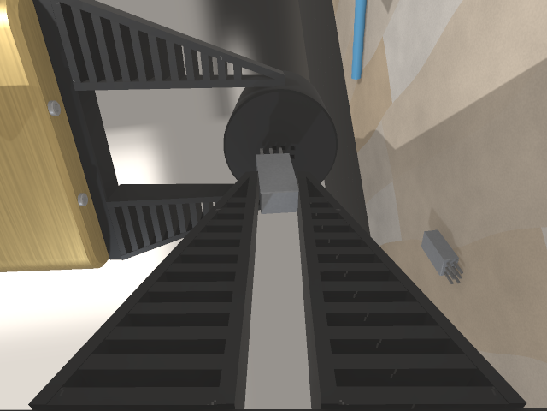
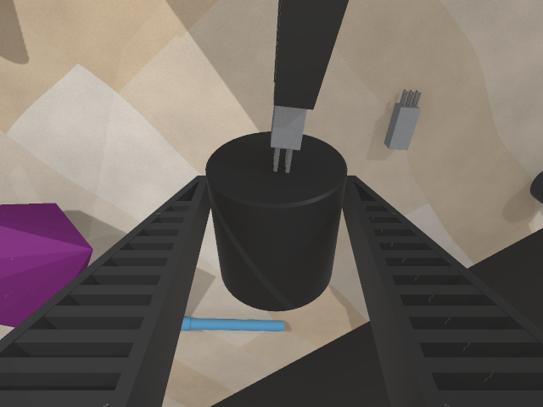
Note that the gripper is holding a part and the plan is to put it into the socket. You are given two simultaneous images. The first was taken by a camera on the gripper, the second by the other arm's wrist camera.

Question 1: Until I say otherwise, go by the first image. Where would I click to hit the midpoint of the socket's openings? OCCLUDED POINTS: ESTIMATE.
(283, 152)

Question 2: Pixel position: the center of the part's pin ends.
(270, 153)

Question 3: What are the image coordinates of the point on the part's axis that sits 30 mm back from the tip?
(279, 199)

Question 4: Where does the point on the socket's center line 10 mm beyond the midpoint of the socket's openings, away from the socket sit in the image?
(283, 162)

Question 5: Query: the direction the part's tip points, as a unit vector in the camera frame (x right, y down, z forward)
[-0.10, -0.59, 0.80]

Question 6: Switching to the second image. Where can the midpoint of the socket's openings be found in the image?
(280, 160)

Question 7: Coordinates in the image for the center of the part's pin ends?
(281, 165)

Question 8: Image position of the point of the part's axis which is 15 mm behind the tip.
(288, 116)

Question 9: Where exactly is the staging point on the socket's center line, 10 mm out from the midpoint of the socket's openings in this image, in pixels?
(280, 130)

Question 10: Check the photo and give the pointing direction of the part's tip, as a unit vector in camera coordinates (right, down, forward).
[-0.12, 0.84, 0.53]

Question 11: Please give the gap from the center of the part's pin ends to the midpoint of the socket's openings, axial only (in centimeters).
0.1 cm

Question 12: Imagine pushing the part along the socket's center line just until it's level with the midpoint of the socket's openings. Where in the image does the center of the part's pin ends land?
(281, 168)

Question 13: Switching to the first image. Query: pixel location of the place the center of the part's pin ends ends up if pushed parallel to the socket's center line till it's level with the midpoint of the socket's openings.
(270, 152)

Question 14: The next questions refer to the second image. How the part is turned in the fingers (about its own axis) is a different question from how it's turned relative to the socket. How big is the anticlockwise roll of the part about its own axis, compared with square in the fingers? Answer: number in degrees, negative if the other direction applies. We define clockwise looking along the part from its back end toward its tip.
0

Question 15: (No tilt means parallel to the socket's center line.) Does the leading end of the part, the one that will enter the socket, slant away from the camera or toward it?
toward

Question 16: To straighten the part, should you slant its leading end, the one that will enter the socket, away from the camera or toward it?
away

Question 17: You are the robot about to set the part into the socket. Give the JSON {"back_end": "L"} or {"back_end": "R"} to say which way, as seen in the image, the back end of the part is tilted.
{"back_end": "R"}

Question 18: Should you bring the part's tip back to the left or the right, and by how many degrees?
The right, 7°

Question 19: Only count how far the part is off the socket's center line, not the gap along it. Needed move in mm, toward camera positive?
-5 mm

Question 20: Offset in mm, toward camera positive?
5 mm

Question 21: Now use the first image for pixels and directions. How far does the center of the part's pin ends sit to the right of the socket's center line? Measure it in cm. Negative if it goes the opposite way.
-0.5

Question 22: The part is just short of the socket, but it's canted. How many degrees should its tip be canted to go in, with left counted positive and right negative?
-6°

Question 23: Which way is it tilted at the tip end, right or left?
left
